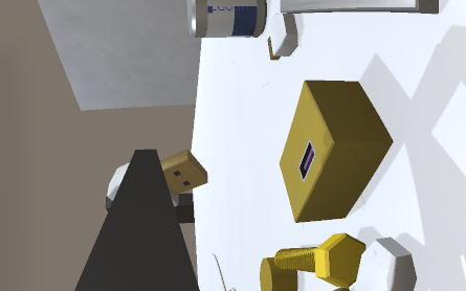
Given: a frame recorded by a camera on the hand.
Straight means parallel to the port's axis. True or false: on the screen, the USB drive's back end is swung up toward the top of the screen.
False

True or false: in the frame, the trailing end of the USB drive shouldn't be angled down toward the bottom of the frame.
True

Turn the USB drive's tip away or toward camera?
away

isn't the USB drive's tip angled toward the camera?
yes

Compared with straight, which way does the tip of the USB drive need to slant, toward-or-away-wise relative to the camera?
Away from the camera
